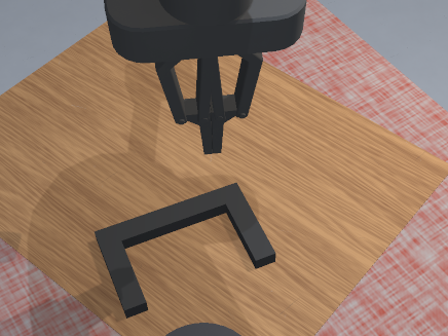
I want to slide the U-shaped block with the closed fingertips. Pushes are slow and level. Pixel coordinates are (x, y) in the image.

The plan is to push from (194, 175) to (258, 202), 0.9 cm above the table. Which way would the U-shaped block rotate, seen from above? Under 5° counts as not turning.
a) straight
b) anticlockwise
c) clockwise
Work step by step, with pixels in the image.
In the image, it goes mostly right.
The center of mass is at (179, 236).
The push's line passes above the center of mass.
Pushing right, above the center of mass, turns it clockwise.
Answer: c
